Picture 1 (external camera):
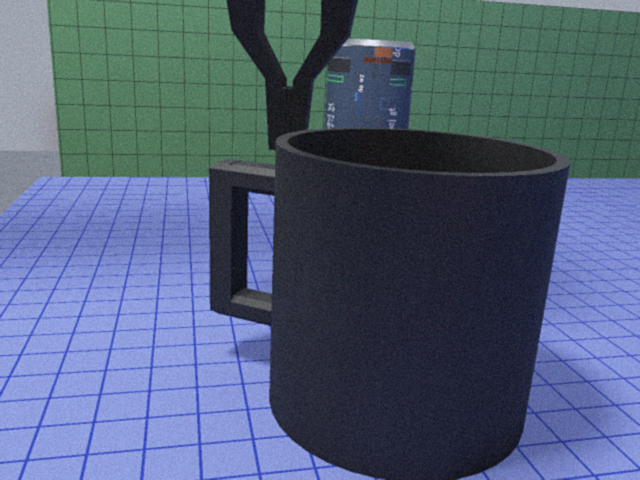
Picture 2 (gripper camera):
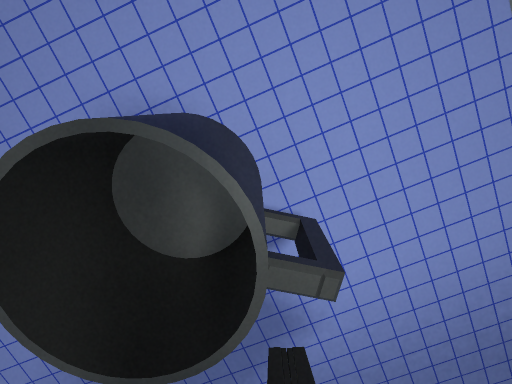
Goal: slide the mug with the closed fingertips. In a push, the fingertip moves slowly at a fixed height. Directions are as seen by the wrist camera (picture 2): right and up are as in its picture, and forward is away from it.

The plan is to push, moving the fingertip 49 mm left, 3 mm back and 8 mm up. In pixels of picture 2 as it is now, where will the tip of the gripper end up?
(149, 338)

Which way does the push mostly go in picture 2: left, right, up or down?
left

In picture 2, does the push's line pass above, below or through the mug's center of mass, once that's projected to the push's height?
Below it

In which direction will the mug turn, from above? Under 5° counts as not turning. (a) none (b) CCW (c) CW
c

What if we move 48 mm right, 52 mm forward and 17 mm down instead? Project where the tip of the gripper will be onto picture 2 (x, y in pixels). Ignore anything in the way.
(366, 337)

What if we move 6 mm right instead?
(303, 358)

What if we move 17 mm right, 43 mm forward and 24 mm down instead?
(310, 359)

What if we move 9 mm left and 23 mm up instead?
(263, 295)

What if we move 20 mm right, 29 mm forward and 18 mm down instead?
(322, 363)

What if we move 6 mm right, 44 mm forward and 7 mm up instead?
(290, 298)

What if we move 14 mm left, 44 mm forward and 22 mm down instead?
(250, 355)
